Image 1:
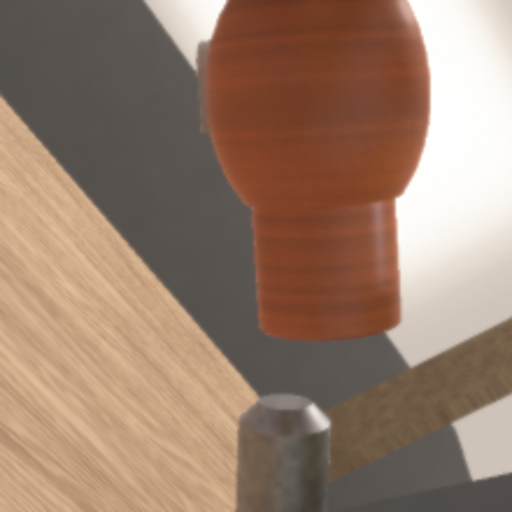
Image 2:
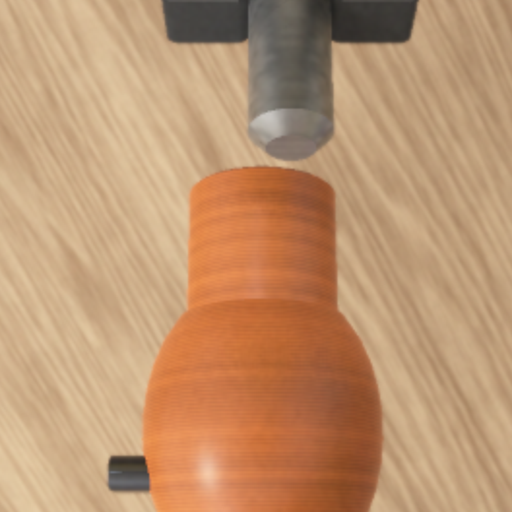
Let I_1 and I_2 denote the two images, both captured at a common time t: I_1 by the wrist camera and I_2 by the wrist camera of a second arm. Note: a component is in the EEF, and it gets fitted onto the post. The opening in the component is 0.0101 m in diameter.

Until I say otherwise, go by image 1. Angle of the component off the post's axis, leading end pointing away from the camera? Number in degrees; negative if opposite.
0
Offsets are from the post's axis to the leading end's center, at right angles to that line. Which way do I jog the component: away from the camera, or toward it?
toward
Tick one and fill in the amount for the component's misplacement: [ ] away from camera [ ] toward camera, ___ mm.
Away from camera, 2.5 mm
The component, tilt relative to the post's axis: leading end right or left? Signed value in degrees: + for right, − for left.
5
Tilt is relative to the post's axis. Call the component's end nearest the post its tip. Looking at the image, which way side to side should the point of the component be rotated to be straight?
Left
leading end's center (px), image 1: x=330, y=325
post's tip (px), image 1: x=285, y=401
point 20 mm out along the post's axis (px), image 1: x=292, y=207
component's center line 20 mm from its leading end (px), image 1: x=319, y=130
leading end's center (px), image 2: x=262, y=194
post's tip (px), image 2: x=291, y=148
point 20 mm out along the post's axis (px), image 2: x=292, y=323
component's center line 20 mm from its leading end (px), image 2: x=262, y=391
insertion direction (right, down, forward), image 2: [0.00, -0.94, 0.34]
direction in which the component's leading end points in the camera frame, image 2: [0.00, -0.97, 0.25]
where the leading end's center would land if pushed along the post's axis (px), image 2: x=262, y=128
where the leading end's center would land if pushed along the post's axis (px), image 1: x=327, y=396
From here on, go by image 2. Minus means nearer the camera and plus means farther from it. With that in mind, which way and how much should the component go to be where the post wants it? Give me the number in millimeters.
+4.1 mm
